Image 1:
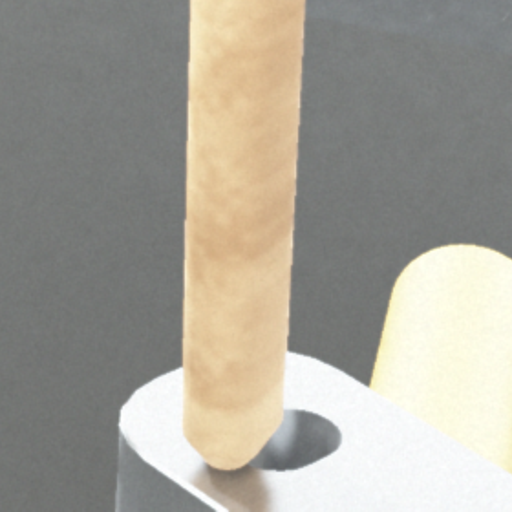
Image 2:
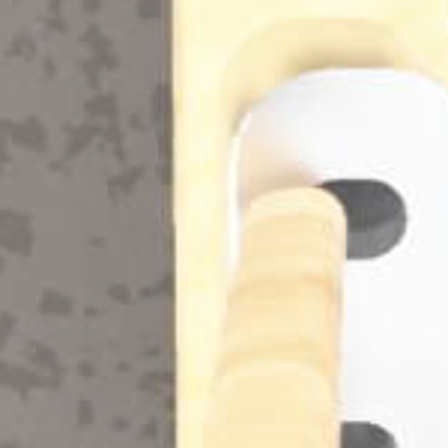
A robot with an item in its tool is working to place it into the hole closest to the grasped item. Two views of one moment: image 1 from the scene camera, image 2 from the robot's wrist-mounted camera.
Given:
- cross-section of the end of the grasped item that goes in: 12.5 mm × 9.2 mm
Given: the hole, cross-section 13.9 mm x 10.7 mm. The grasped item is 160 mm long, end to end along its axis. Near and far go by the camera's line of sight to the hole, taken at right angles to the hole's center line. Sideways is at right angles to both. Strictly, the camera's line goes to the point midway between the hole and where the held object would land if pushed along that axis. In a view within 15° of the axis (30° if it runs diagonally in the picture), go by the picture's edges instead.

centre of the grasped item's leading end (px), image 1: (231, 447)
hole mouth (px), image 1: (284, 439)
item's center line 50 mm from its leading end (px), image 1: (245, 71)
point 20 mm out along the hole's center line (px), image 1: (297, 284)
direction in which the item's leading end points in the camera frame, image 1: [0.00, 0.84, 0.54]
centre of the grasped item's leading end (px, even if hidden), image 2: (294, 213)
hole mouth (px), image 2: (352, 219)
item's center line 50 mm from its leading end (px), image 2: (273, 405)
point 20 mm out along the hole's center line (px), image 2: (373, 270)
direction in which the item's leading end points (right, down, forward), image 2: [0.12, -0.37, 0.92]
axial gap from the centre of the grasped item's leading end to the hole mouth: 1.1 mm
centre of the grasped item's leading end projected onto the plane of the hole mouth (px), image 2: (294, 211)
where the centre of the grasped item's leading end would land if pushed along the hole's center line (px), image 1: (230, 456)
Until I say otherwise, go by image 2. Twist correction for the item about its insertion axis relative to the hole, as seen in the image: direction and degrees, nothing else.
clockwise 11°
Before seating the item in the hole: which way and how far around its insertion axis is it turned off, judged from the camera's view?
counterclockwise 11°
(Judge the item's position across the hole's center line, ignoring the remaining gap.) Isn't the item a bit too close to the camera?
Yes
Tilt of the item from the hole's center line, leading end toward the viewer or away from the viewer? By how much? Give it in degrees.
toward, 2°
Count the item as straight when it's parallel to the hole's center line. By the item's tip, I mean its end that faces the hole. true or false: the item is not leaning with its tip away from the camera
true
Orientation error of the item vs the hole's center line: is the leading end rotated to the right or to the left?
right
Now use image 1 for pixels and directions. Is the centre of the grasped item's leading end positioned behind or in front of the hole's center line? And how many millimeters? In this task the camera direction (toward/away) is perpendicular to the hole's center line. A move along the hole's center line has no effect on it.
in front, 4.3 mm
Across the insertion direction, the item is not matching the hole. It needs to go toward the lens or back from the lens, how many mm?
Back from the lens, 4.3 mm.
